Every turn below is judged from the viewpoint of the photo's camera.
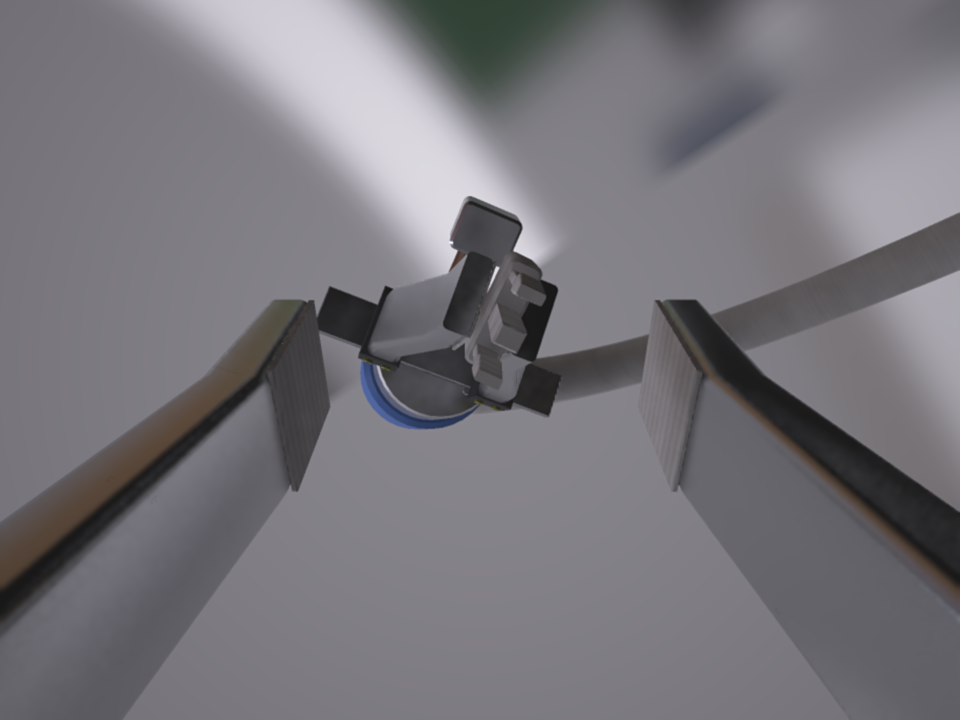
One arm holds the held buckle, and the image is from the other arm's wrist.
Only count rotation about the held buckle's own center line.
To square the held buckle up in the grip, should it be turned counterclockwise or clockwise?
counterclockwise
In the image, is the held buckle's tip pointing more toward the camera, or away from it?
toward
